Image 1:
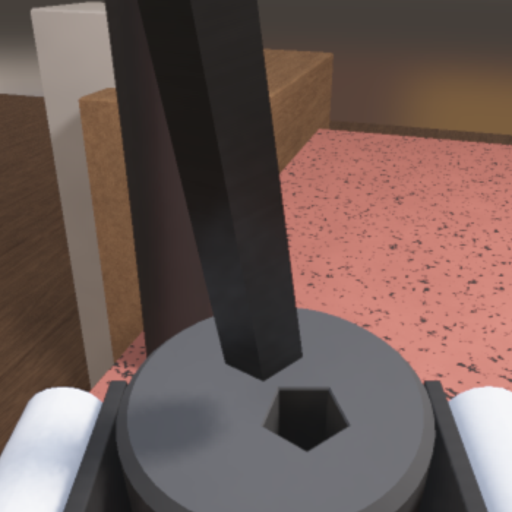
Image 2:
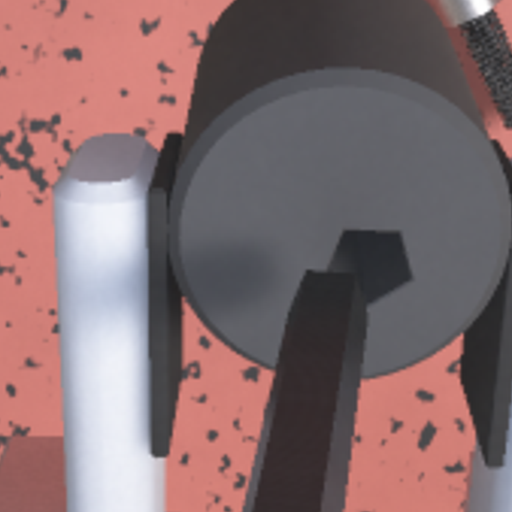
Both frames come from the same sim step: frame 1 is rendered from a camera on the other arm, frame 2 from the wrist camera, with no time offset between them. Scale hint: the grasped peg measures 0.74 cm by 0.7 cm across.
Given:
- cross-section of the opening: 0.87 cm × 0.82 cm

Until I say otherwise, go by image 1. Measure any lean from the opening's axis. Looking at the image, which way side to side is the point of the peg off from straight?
Right
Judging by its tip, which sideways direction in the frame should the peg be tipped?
Left
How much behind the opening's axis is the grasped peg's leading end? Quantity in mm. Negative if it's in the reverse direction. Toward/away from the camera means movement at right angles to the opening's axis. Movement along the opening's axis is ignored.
0
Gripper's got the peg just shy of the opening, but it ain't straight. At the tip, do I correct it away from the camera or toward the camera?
Toward
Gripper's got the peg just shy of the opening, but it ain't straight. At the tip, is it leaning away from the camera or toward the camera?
Away
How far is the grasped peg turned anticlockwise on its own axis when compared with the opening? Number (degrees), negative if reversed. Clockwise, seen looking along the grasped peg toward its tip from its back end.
0
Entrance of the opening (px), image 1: [305, 414]
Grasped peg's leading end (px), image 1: [264, 351]
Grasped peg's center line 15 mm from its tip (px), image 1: [239, 218]
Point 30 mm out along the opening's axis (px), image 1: [316, 139]
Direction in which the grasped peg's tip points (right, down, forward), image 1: [0.12, 0.79, 0.61]
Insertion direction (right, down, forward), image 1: [0.00, 0.81, 0.58]
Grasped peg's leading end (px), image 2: [329, 301]
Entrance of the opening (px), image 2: [368, 266]
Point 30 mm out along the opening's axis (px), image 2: [391, 438]
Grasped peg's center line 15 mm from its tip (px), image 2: [312, 392]
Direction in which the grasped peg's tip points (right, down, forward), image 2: [0.15, -0.52, 0.84]
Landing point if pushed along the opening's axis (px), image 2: [326, 261]
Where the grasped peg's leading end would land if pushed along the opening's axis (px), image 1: [265, 411]
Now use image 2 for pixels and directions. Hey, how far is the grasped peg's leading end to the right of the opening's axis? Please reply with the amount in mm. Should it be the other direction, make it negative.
-4
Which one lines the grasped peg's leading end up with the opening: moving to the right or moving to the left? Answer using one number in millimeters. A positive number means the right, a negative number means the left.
4
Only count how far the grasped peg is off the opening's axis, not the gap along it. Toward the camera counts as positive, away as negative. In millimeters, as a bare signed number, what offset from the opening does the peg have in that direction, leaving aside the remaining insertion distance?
1
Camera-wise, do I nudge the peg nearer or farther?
farther
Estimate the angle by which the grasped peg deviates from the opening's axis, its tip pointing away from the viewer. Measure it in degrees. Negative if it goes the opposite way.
-1
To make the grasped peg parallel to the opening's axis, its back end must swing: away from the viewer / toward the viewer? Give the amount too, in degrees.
1 degree toward
